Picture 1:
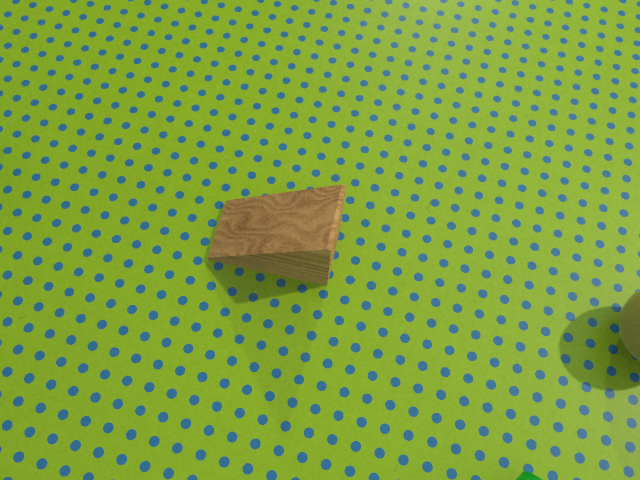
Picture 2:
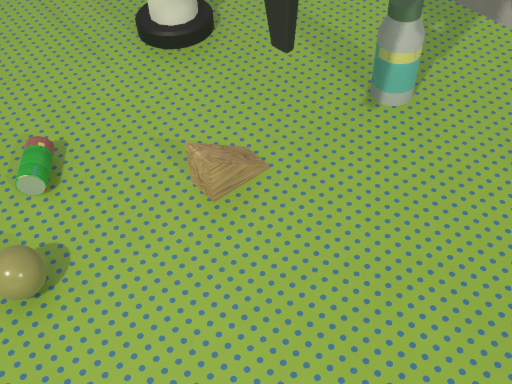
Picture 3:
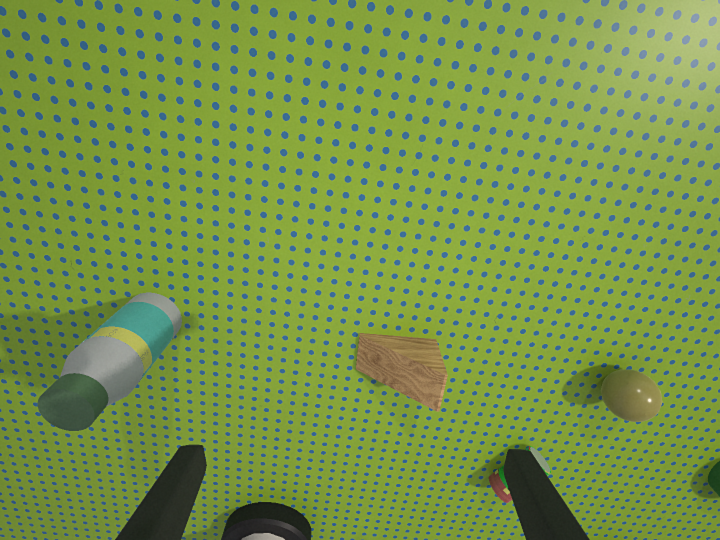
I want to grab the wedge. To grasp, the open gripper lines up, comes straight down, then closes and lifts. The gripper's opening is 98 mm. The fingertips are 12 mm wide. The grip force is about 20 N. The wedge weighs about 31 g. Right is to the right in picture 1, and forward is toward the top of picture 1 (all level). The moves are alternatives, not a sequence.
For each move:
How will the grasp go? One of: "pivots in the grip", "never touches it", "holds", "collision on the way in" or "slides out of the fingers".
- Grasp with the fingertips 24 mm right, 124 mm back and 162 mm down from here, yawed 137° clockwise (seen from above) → slides out of the fingers
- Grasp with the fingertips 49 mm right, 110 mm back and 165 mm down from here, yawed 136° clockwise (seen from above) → slides out of the fingers
